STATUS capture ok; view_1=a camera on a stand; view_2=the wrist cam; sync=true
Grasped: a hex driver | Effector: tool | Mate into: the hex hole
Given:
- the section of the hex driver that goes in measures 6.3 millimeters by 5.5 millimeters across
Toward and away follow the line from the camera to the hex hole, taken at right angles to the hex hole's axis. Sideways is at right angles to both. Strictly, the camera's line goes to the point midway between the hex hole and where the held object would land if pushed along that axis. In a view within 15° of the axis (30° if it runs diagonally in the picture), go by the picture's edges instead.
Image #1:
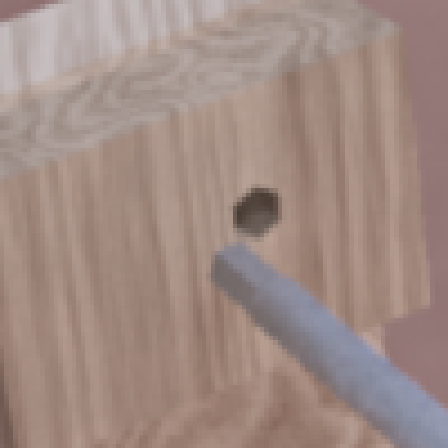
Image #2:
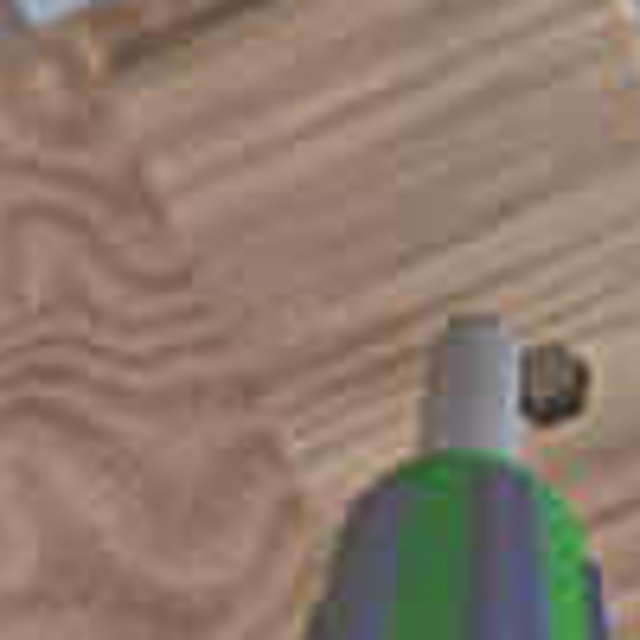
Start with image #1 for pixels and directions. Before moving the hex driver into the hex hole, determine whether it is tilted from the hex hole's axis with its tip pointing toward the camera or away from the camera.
Away

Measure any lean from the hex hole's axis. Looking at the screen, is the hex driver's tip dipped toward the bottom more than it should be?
No

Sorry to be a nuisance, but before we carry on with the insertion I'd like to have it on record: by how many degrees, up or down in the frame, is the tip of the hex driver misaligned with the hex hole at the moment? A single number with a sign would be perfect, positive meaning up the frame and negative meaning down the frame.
+5°

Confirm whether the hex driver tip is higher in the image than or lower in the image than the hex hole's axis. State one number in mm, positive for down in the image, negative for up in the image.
6.2

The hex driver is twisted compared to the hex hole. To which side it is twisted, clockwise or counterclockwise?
Clockwise

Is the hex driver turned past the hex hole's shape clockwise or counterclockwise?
clockwise
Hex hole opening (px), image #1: [256, 214]
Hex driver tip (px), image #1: [231, 266]
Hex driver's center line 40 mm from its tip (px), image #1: [409, 418]
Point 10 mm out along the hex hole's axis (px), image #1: [309, 246]
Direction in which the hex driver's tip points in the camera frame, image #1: [-0.62, -0.42, 0.66]
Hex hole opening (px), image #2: [546, 385]
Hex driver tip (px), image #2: [473, 350]
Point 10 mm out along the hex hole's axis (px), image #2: [555, 421]
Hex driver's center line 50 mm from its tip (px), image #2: [466, 465]
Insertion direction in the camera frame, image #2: [-0.10, -0.44, 0.89]
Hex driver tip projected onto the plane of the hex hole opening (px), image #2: [472, 343]
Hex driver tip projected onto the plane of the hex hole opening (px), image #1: [220, 259]
